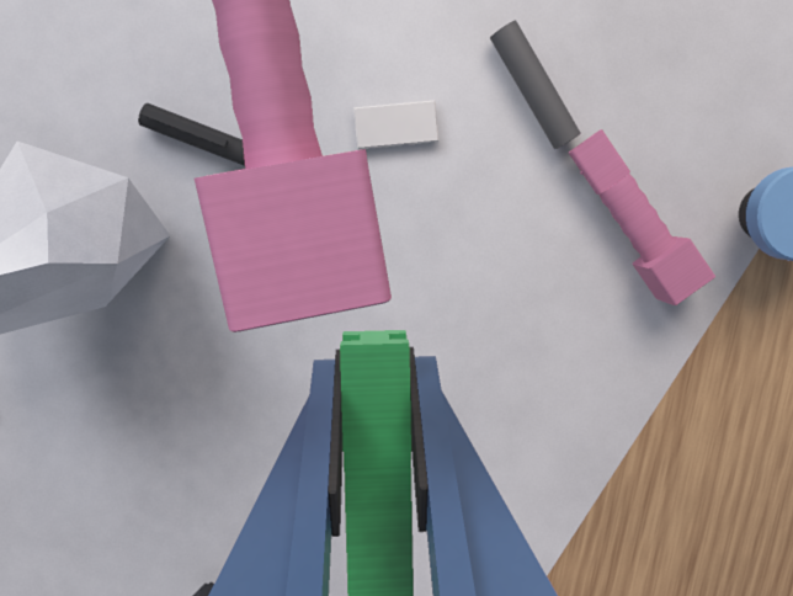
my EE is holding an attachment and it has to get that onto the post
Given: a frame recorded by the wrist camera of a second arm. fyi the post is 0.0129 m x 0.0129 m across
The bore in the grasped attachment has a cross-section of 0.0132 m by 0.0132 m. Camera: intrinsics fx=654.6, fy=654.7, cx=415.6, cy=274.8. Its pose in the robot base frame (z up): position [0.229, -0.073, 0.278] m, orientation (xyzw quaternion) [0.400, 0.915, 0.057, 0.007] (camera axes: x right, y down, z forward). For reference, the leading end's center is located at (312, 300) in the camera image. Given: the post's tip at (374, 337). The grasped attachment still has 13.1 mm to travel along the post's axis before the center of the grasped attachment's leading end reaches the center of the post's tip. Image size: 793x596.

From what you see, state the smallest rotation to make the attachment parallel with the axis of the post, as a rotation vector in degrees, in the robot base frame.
[3, -4, -9]
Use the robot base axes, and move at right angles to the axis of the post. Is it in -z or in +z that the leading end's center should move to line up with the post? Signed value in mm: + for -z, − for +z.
+37.1
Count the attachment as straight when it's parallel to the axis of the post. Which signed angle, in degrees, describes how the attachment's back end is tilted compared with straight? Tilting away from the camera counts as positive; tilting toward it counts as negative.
-4°
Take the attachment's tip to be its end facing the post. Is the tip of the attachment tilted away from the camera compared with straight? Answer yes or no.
yes
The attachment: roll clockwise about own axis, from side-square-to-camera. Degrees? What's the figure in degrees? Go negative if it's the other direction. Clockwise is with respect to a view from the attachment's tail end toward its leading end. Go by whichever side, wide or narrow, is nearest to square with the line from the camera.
+3
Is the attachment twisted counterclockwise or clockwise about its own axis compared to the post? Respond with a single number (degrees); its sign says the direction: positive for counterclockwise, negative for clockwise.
+4
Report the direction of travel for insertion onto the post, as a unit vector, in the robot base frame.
[0.72, 0.69, 0.00]
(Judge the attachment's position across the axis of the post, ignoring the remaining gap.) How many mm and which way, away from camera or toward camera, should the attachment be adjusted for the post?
36.5 mm away from the camera.
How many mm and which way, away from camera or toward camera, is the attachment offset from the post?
36.5 mm toward the camera.
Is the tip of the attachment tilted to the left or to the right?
The tip is tilted to the right.
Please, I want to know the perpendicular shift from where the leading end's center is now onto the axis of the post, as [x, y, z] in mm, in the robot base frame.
[-5.0, 5.1, -37.1]
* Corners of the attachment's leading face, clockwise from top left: (246, 298), (379, 273), (393, 302), (227, 334)
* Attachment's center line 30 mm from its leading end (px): (267, 77)
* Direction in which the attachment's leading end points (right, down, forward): [0.16, 0.97, 0.20]
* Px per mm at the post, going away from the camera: 1.1
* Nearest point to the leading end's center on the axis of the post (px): (372, 270)
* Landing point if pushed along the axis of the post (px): (315, 392)
